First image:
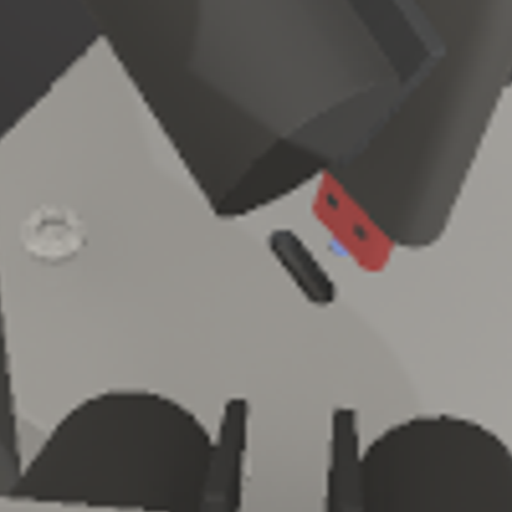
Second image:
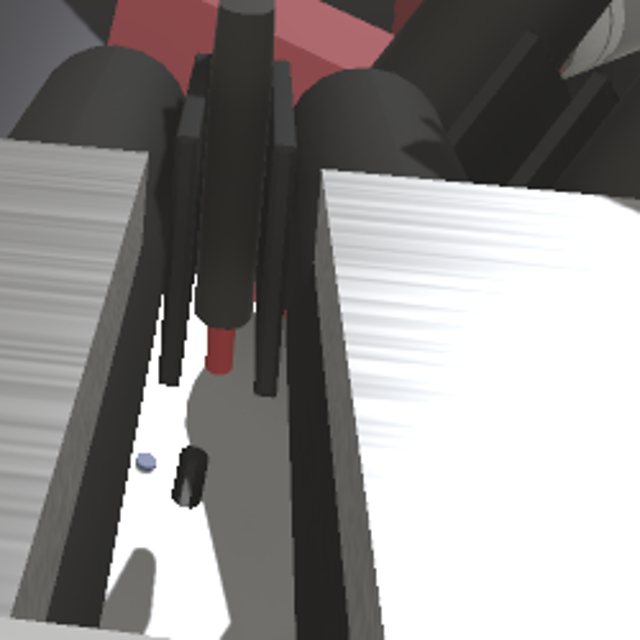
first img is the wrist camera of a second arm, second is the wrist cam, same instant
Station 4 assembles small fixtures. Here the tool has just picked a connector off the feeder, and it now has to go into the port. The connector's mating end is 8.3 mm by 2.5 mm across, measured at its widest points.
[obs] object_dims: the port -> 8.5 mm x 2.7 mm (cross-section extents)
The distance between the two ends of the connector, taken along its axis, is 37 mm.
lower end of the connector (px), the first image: [348, 236]
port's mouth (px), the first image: [302, 266]
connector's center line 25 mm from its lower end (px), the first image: [427, 21]
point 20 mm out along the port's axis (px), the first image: [322, 129]
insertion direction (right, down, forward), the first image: [0.00, 0.57, 0.82]
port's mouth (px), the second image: [190, 476]
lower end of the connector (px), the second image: [220, 349]
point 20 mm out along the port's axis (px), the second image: [241, 295]
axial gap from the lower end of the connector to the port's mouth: 11 mm
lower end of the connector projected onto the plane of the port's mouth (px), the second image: [193, 442]
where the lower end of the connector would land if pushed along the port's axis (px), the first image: [335, 305]
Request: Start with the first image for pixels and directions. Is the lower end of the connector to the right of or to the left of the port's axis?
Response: right
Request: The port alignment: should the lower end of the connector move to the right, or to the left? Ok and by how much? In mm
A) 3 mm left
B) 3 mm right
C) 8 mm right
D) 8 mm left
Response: A
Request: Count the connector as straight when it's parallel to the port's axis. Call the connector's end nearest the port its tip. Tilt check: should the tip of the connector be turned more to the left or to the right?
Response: right
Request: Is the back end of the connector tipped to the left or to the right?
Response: right
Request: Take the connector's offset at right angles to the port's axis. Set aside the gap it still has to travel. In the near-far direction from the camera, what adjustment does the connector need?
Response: Move it farther from the camera.
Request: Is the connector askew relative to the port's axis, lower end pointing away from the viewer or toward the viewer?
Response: toward
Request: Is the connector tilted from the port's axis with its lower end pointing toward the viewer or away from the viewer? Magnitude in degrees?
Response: toward, 7°
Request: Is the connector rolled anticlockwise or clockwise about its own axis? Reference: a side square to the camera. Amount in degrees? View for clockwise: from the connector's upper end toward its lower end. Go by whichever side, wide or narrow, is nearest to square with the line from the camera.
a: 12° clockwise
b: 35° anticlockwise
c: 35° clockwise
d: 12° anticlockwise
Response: c
